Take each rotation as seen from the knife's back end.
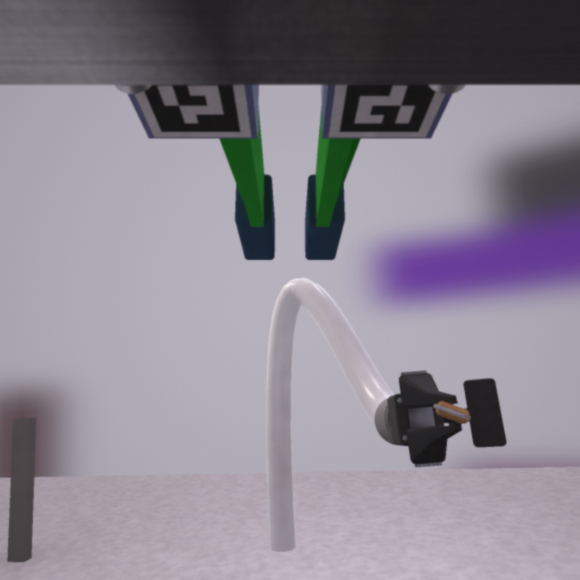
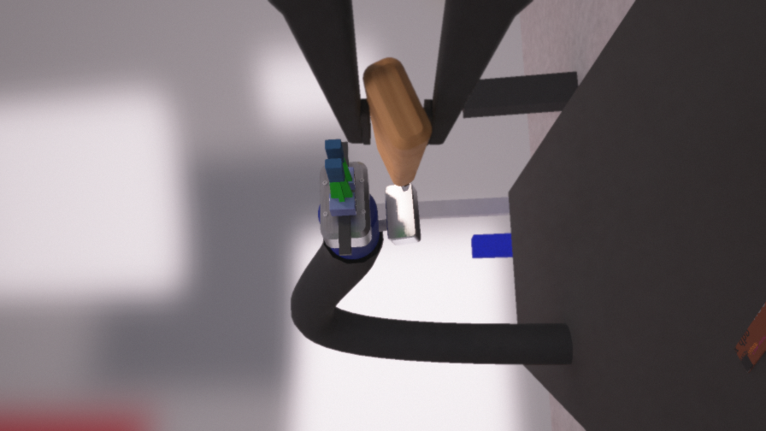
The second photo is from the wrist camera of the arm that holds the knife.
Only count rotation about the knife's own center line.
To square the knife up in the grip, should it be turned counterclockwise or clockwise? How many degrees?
clockwise, 26°
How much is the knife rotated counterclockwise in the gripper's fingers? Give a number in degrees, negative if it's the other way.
26
